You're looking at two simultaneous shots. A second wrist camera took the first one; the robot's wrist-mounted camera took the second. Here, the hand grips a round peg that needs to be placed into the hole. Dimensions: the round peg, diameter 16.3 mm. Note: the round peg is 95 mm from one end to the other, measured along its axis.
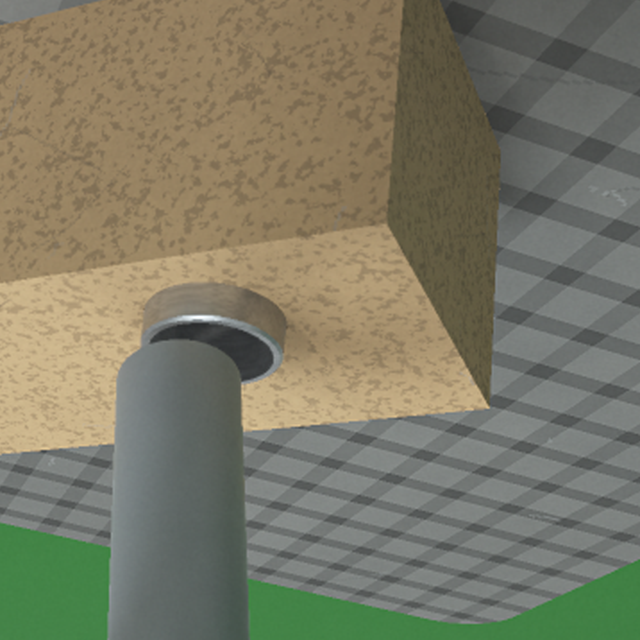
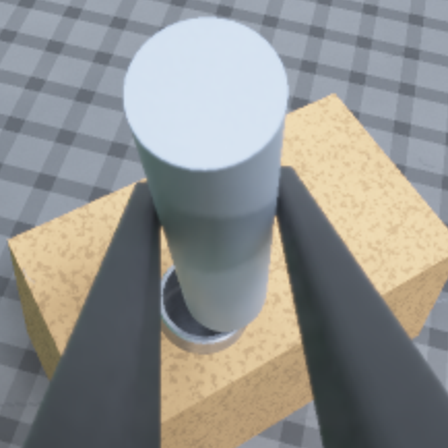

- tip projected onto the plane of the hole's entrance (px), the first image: (183, 347)
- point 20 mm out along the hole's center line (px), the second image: (209, 244)
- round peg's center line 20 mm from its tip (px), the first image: (178, 506)
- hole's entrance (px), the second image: (204, 296)
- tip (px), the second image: (225, 287)
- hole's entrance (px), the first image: (211, 354)
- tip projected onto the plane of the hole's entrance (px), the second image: (223, 300)
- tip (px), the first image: (178, 382)

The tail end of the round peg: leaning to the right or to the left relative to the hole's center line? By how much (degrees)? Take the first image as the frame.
6 deg right

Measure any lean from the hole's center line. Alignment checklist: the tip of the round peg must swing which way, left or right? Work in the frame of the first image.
right
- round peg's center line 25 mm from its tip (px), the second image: (222, 257)

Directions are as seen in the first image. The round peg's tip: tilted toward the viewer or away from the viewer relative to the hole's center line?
away

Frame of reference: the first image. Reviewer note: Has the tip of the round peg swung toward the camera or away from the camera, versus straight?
The tip has swung 15° away from the camera.
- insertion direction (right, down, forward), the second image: [-0.08, 0.69, 0.72]
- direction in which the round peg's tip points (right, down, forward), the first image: [0.00, -0.81, 0.58]

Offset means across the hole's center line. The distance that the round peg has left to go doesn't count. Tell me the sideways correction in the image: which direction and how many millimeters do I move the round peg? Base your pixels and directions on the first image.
Right, 3.8 mm
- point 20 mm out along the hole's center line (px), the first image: (194, 493)

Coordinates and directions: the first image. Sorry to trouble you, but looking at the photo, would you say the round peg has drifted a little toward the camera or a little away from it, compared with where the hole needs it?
toward
